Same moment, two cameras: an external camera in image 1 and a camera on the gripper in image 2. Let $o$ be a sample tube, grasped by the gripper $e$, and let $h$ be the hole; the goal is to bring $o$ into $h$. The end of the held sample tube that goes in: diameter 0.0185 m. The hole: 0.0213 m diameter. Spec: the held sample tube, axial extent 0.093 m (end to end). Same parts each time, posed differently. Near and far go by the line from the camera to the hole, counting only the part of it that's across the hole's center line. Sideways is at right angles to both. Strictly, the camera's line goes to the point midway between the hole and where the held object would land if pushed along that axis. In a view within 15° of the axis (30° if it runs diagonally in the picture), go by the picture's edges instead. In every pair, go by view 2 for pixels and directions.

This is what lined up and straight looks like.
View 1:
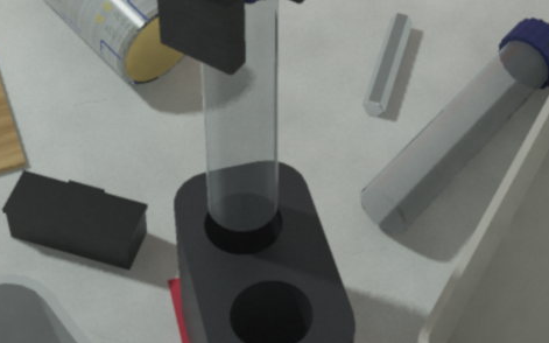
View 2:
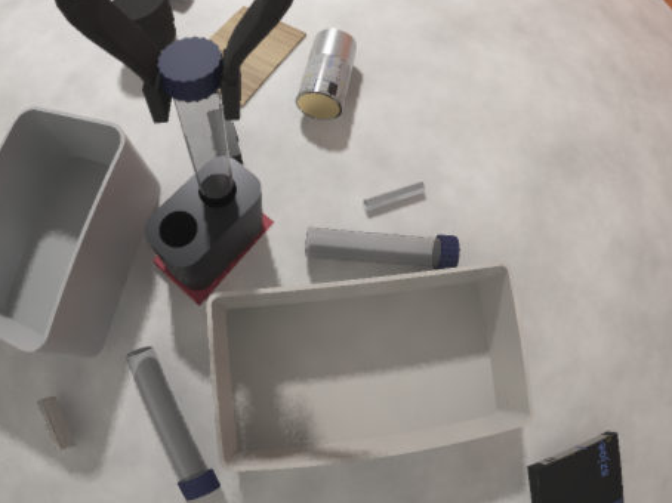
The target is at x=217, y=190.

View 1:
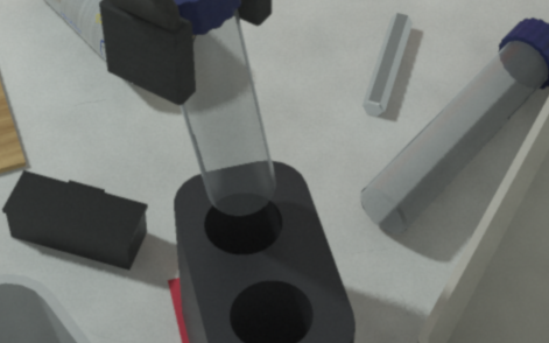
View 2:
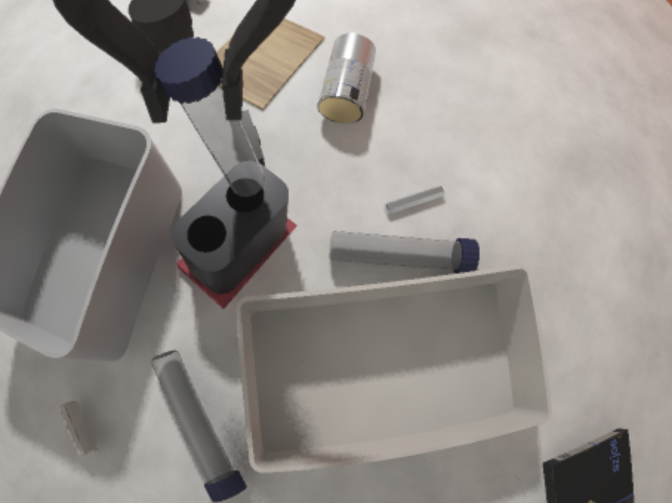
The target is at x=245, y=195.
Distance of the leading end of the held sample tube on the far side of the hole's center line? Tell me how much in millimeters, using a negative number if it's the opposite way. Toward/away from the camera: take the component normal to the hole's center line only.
+2
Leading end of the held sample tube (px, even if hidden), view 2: x=248, y=181
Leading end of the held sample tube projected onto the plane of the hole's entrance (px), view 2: x=249, y=192
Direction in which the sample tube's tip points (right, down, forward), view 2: [0.14, 0.39, 0.91]

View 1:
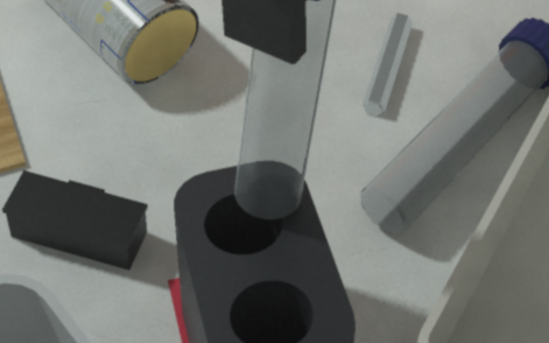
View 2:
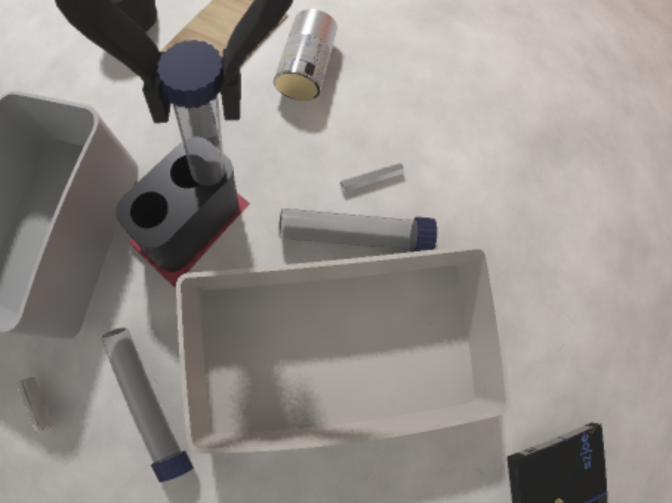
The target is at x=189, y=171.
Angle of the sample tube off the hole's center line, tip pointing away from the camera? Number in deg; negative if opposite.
+6
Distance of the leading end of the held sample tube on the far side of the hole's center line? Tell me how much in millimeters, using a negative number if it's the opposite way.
-4
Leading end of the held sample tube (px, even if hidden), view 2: x=208, y=170
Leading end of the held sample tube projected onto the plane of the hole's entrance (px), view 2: x=208, y=171
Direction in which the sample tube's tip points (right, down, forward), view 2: [-0.13, 0.30, 0.95]

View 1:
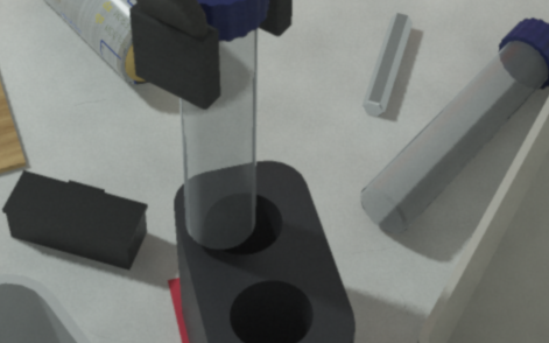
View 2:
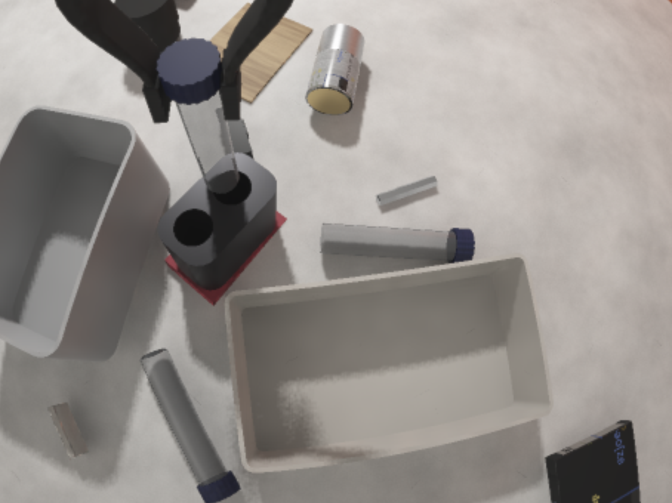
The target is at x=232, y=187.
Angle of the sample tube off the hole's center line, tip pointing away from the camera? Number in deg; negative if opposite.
+2
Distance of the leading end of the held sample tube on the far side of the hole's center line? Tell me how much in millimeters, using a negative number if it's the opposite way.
+5
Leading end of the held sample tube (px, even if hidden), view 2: x=222, y=178
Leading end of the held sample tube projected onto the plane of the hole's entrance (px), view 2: x=222, y=181
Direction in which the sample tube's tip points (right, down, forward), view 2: [-0.04, 0.36, 0.93]
